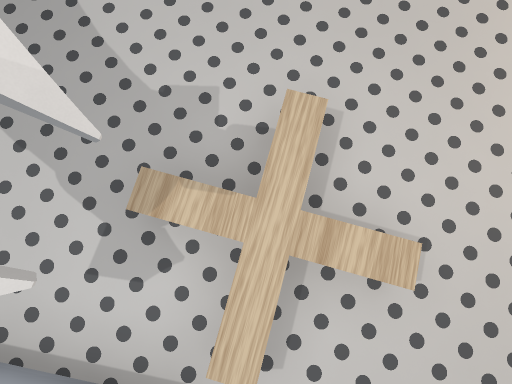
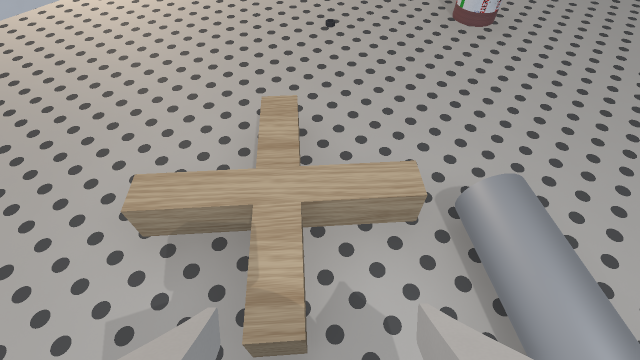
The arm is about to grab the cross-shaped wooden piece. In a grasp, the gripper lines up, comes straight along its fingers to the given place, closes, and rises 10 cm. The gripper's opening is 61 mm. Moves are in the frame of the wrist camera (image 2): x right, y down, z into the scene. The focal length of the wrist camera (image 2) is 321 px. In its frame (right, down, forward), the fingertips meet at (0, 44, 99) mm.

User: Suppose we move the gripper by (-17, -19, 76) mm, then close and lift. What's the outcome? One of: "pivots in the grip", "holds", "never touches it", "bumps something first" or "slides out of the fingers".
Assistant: holds
